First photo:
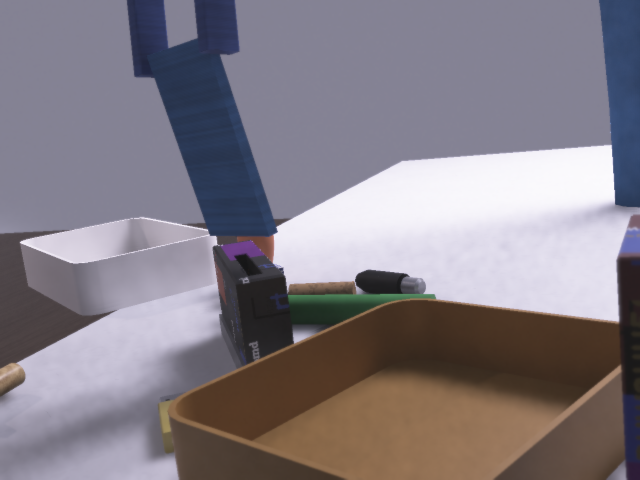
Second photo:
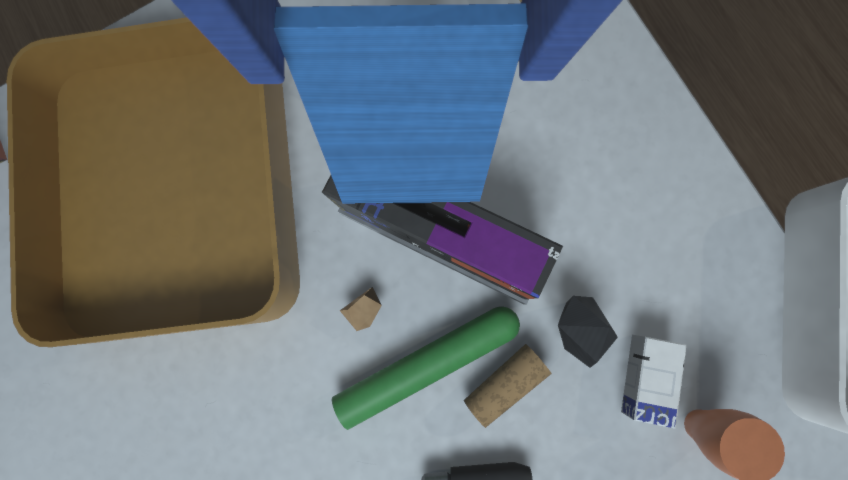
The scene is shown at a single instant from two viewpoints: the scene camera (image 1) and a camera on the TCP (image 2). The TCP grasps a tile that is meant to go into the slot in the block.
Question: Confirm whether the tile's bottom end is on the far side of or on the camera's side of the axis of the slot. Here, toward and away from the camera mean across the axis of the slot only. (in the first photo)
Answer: far side
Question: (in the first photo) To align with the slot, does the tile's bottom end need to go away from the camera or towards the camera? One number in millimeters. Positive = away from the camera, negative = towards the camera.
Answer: -1.9
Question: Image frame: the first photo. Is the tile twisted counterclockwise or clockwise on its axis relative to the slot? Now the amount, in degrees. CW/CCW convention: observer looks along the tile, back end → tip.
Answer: 28 deg counterclockwise
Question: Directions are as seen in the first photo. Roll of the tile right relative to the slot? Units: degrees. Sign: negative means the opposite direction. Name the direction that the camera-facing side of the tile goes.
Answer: 28
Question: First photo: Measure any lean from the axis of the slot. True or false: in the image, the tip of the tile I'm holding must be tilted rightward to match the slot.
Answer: False
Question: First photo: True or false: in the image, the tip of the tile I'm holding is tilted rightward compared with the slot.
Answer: True
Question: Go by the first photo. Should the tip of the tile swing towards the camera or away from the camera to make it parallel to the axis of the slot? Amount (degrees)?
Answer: 3 deg towards
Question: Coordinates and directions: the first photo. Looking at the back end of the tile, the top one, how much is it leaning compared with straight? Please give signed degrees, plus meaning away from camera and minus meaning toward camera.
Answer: -3°
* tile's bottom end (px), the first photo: (242, 234)
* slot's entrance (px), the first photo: (247, 263)
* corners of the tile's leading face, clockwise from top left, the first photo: (209, 235), (218, 231), (278, 232), (269, 236)
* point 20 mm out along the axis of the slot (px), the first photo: (241, 224)
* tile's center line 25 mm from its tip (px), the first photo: (226, 187)
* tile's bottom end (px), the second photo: (411, 195)
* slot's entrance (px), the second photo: (409, 201)
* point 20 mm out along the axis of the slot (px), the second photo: (405, 190)
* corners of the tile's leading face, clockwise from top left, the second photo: (343, 189), (479, 188), (479, 201), (342, 203)
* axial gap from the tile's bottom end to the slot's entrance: 14.8 mm
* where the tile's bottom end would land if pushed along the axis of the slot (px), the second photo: (414, 203)
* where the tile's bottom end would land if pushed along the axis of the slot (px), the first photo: (246, 263)
